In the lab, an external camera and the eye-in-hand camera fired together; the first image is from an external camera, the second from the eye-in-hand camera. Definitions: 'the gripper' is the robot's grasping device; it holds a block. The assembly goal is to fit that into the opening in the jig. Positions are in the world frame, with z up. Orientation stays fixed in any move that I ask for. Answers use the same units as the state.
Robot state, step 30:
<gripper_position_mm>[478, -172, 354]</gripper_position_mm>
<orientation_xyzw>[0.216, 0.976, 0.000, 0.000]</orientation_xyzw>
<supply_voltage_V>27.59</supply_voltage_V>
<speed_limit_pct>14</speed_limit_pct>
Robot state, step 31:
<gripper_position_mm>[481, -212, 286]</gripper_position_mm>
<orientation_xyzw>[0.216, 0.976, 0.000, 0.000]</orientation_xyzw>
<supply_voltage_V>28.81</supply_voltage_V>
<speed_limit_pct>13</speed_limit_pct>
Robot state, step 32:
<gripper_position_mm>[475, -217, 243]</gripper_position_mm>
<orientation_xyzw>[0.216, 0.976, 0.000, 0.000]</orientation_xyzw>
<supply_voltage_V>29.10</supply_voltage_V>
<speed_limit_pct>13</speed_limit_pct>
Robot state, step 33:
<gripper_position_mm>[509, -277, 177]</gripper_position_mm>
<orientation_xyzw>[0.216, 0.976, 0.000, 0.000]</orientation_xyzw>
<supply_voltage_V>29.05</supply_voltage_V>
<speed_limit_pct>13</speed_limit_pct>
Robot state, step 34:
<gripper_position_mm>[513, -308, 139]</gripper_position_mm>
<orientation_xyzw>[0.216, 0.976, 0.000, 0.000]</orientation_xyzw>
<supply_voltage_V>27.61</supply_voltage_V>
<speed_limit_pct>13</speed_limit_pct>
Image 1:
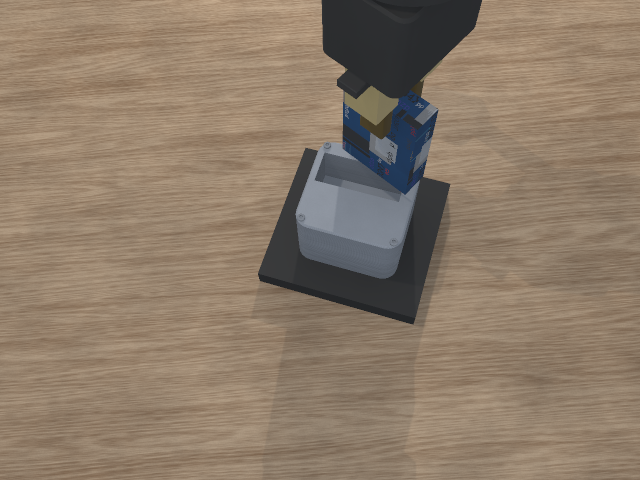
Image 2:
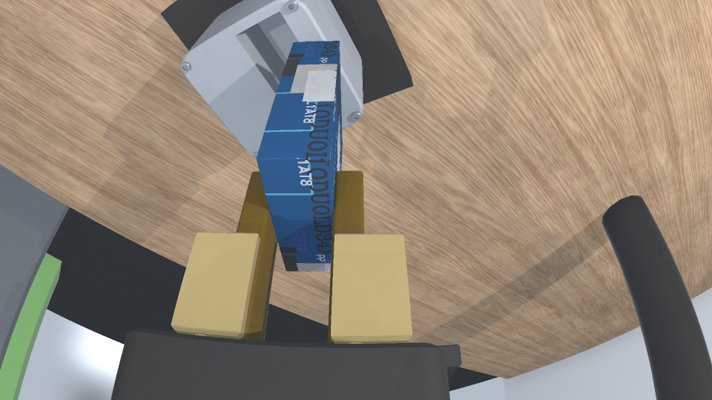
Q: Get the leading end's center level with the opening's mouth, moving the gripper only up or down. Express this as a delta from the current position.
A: [0, 0, -9]

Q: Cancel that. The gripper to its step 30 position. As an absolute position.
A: [478, -172, 354]

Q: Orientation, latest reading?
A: [0.216, 0.976, 0.000, 0.000]

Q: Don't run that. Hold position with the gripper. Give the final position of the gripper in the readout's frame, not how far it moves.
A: [513, -308, 139]
